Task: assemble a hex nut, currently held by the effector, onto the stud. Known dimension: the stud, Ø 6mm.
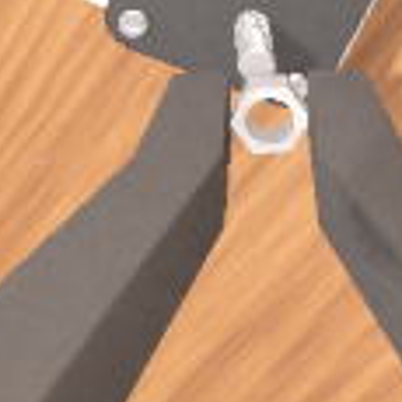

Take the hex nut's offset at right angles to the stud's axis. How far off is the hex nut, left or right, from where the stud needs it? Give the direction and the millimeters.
1.1 mm right

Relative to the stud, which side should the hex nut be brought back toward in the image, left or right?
Left
